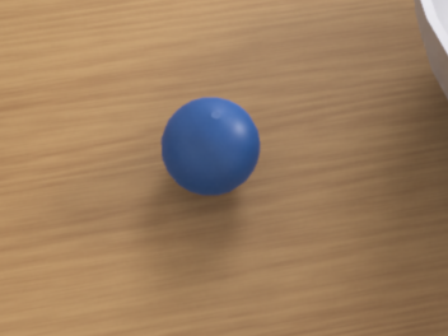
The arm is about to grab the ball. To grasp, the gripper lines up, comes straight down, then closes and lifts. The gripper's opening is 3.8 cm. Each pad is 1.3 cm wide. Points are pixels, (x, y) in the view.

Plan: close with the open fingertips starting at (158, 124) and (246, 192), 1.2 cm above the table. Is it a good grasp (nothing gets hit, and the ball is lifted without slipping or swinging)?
Yes
